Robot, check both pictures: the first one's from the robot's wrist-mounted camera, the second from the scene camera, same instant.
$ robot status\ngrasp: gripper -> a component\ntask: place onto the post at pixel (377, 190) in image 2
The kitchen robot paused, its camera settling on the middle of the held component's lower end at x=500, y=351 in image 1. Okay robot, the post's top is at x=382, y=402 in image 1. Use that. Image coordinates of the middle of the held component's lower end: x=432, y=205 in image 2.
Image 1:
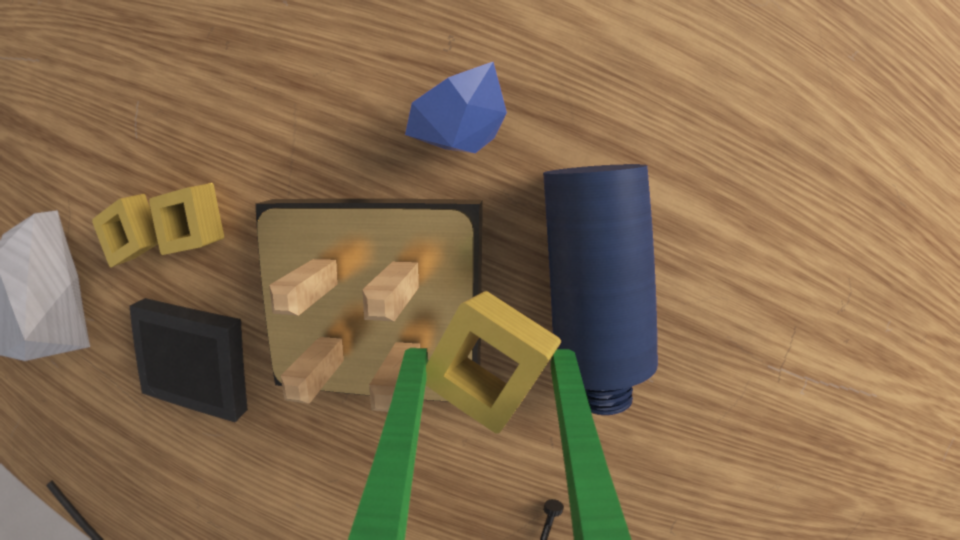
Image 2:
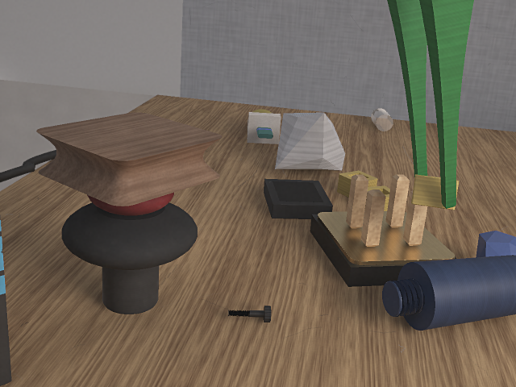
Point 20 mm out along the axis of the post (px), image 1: x=357, y=448
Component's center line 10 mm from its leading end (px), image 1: x=486, y=365
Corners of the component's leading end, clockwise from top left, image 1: x=484, y=289, x=562, y=339, x=516, y=409, x=444, y=361
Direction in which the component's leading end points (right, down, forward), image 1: [0.32, -0.12, 0.94]
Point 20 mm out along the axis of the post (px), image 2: x=382, y=153
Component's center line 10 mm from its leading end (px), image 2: x=435, y=184
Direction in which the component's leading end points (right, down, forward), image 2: [-0.13, 0.99, 0.07]
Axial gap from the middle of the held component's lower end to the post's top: 2.8 mm
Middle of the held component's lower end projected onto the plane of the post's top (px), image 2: x=431, y=211
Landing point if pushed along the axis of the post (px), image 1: x=501, y=346
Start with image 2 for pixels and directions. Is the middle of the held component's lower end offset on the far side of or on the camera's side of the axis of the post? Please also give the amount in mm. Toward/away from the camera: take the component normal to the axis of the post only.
Camera's side, 17.5 mm
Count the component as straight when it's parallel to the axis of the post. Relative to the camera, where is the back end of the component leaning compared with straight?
Away from the camera
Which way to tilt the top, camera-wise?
Toward the camera.
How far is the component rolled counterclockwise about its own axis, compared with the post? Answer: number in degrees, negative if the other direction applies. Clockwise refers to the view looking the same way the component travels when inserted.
-28
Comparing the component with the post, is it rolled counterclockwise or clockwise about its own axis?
Clockwise
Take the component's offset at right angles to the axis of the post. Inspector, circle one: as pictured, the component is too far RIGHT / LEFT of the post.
Right
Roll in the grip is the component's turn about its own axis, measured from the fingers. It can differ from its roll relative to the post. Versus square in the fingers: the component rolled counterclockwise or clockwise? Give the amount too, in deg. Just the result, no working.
Clockwise, 29 degrees
